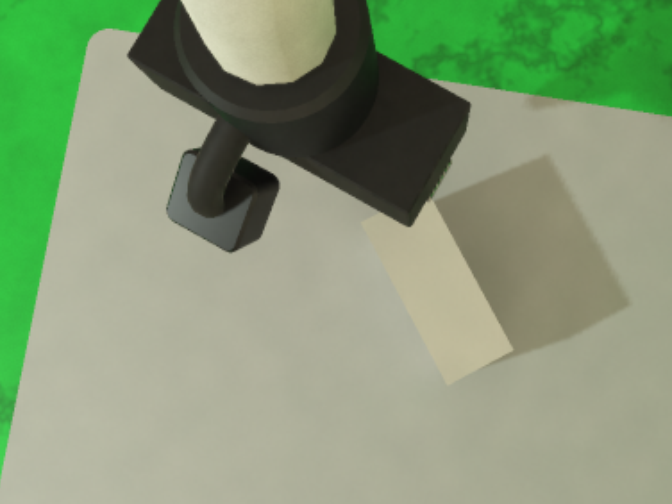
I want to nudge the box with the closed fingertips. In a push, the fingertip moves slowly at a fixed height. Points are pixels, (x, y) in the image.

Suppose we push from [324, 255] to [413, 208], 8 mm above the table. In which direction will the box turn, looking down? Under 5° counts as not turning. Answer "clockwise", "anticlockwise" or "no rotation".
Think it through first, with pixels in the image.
In the image, it goes mostly right.
The center of mass is at [436, 288].
The push's line passes above the center of mass.
Pushing right, above the center of mass, turns it clockwise.
Answer: clockwise
